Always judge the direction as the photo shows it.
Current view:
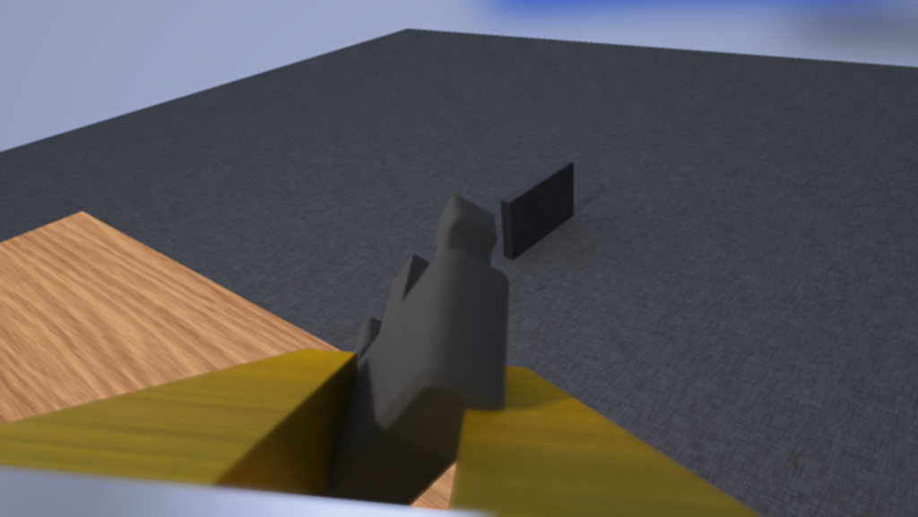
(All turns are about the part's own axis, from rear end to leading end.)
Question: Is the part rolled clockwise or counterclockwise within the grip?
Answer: Clockwise
